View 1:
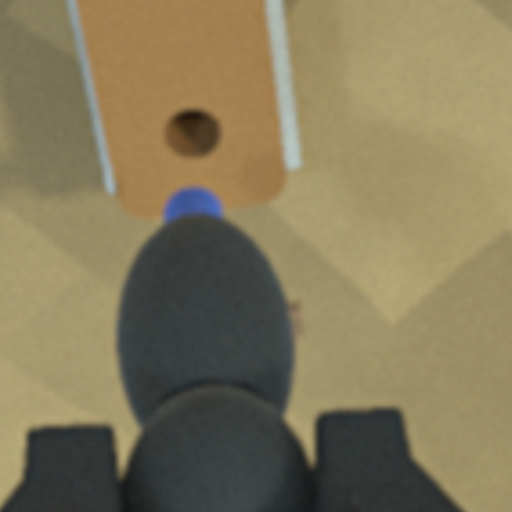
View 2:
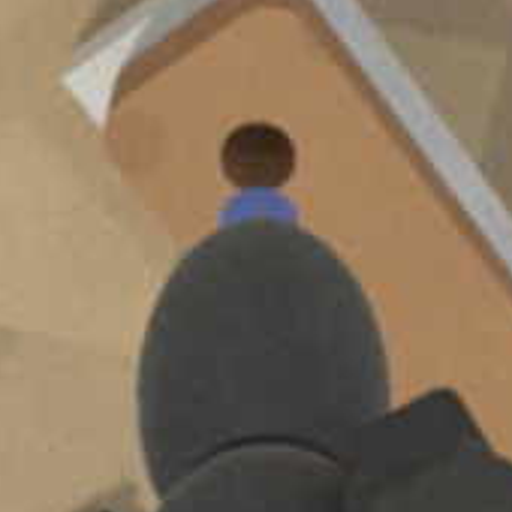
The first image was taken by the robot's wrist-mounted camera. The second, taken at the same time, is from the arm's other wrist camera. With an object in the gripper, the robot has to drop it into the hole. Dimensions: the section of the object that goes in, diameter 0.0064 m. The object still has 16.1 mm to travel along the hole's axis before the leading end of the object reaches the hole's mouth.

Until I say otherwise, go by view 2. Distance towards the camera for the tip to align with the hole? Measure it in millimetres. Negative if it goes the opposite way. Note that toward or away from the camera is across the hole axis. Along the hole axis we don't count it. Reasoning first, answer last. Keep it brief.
View 2: tip at (258, 221), hole at (258, 158)
View 1: tip at (193, 210), hole at (193, 133)
Let g be the gap along the axis, d the offset away from view 2's camera, and s the offset to the right in view 2
s ≈ 0.1 mm
In view 2 it looks 5.0 mm out along the axis: 0.36 g + 0.93 d = 5.0
In view 1 it looks 8.5 mm out along the axis: 0.48 g - 0.74 d - 0.46 s = 8.5
Solving: g = 16.3 mm, d = -0.9 mm
Answer: -0.9
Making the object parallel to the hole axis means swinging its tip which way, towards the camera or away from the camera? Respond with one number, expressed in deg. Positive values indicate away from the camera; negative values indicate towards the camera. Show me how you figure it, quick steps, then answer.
If it were straight, the object would be seen about 23° from end-on
It's seen about 27° from end-on
Its rear end leans 27 - 23 = 4° away from the camera, so its tip points towards the camera
Answer: 4
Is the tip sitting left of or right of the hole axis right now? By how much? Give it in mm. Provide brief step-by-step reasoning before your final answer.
Tip at (258, 221), hole at (258, 158)
Gap along the axis ≈ 16.1 mm
Pushed straight in, it lands at (259, 148)
Its miss has a component of 0.8 px right
Scale that way ≈ 11.34 px/mm
Offset = 0.8 / 11.34 = 0.1 mm
Answer: Right, 0.1 mm
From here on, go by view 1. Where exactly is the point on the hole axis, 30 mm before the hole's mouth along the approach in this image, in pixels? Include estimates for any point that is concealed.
(202, 277)
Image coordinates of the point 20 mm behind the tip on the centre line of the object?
(202, 310)
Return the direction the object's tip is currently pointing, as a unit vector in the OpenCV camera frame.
[-0.04, -0.68, 0.73]
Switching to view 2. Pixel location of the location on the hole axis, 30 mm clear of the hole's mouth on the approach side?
(257, 309)
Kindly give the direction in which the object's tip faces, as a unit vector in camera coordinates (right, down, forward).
[-0.07, -0.50, 0.86]
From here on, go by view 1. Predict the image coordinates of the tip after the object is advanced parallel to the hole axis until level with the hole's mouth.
(188, 139)
